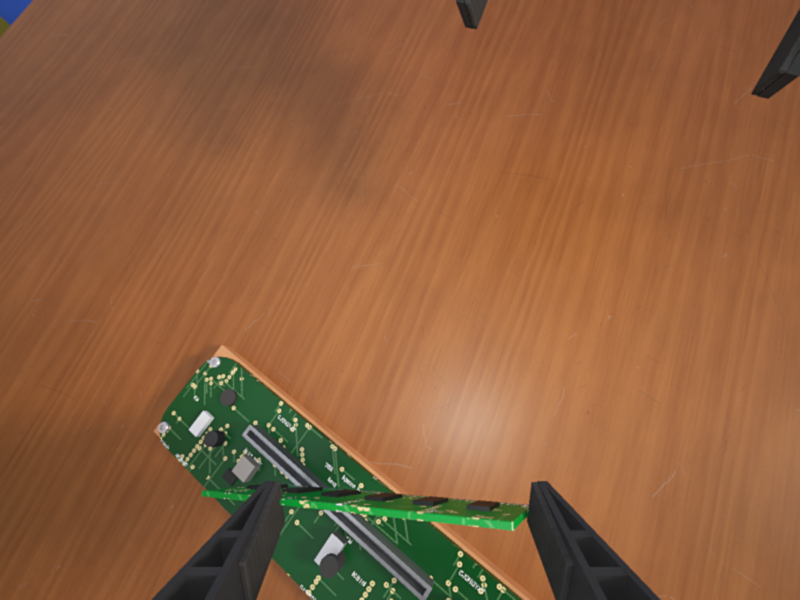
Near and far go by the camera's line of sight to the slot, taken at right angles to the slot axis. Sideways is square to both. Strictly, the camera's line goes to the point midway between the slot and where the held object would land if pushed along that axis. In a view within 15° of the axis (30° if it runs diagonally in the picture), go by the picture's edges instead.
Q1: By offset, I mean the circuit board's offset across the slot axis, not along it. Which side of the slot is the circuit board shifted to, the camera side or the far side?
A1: The camera side, 27.2 mm.

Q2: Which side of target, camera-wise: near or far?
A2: Near.

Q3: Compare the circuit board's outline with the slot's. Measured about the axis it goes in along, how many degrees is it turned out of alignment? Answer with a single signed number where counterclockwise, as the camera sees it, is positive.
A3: +34 degrees

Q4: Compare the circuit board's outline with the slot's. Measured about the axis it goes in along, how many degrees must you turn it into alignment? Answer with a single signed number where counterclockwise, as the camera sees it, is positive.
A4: -34 degrees

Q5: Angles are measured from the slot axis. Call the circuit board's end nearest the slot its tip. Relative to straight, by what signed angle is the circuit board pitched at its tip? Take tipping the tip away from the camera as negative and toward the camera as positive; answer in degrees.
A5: +10°

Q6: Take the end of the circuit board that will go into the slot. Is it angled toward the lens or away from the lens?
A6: Toward the lens

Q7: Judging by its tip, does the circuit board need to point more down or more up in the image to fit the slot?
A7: up

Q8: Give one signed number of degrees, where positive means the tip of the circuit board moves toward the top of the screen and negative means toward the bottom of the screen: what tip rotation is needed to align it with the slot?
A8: 10

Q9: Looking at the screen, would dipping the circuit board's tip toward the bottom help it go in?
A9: No
